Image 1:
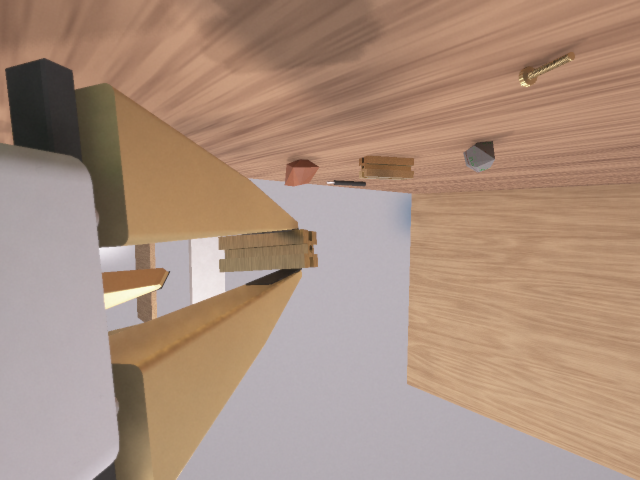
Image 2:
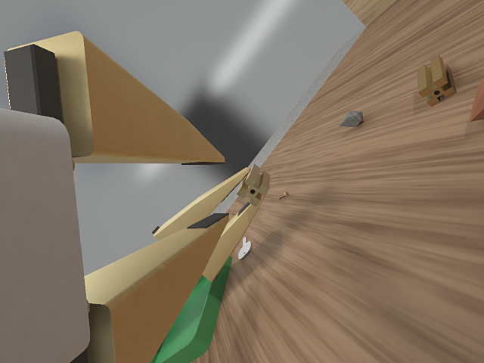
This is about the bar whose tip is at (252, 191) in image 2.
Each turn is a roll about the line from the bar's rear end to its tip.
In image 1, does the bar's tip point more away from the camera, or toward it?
away

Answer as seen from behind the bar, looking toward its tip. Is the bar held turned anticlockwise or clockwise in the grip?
clockwise

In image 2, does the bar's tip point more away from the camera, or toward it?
toward
